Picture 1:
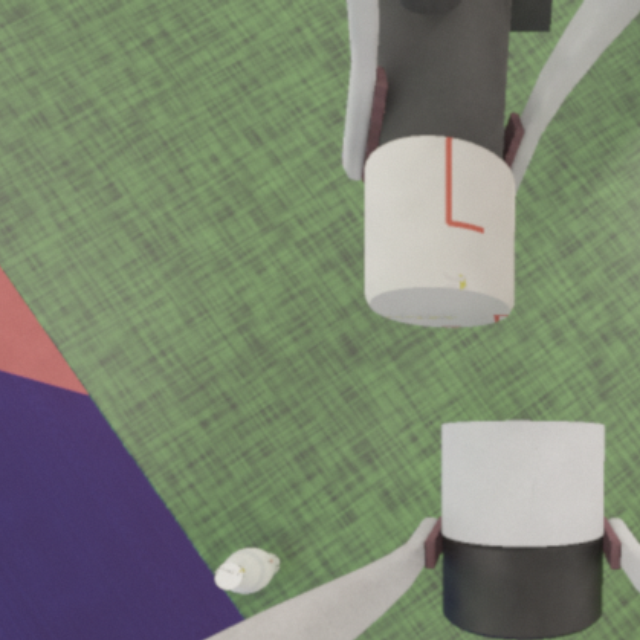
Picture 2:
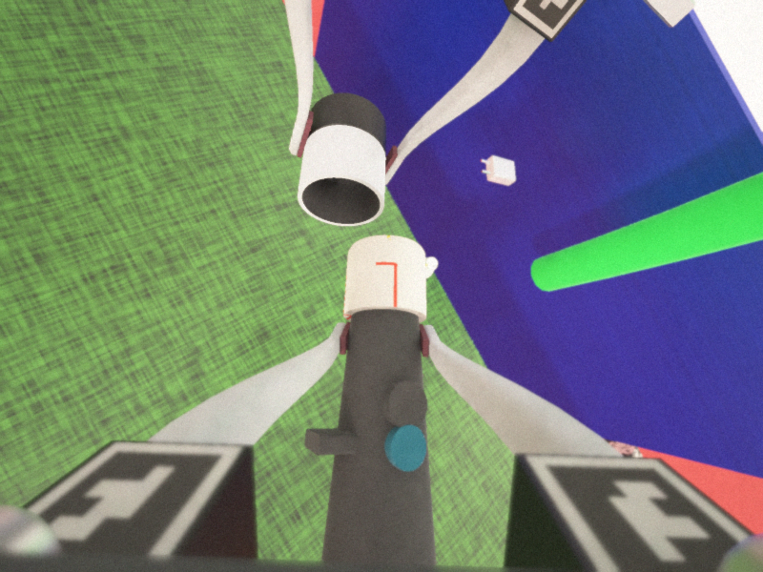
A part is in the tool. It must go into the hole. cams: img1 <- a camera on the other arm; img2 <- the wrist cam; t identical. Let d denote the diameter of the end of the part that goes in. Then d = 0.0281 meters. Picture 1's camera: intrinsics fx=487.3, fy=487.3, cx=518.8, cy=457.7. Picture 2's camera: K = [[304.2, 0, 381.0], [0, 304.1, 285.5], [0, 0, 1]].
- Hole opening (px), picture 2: [341, 203]
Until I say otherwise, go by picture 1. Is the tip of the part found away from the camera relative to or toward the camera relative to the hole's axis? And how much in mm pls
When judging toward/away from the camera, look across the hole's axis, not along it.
8.0 mm toward
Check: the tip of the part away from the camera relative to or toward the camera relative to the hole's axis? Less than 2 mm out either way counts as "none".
Toward
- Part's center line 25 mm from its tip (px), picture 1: [441, 179]
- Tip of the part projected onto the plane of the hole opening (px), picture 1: [441, 423]
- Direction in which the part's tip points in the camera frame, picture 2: [0.03, -0.94, 0.34]
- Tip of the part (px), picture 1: [441, 310]
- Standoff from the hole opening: 21.9 mm
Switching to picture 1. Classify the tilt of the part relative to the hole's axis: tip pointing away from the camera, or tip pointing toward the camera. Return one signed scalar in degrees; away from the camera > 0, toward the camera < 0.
0
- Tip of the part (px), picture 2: [386, 253]
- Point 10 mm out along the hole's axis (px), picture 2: [339, 225]
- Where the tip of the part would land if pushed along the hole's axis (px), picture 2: [387, 202]
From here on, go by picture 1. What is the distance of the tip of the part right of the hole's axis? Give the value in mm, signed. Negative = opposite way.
-16.6
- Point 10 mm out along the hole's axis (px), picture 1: [523, 378]
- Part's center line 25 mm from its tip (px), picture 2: [384, 319]
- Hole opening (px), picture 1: [523, 425]
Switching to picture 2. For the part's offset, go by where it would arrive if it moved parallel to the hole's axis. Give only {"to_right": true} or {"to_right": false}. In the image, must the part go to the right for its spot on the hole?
{"to_right": false}
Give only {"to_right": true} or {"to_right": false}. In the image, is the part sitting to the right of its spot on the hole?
{"to_right": true}
